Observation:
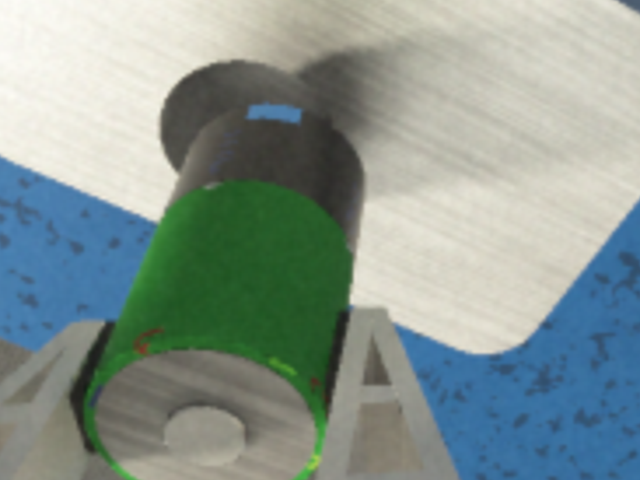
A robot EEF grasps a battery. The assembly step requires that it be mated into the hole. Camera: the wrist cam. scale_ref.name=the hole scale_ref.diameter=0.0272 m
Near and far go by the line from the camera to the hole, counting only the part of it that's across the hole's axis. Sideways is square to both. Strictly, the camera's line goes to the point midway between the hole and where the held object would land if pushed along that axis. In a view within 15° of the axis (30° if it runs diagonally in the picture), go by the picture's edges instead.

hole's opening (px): (249, 139)
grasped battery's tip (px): (277, 180)
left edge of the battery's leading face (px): (188, 154)
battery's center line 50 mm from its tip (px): (207, 430)
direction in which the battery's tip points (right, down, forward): [-0.05, -0.57, 0.82]
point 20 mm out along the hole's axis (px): (224, 212)
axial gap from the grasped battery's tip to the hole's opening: 11.2 mm
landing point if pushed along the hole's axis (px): (288, 141)

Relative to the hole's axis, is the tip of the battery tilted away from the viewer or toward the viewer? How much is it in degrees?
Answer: toward, 0.1°

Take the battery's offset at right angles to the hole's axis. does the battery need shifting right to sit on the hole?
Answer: no

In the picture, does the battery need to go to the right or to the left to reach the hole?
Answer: It needs to go to the left.
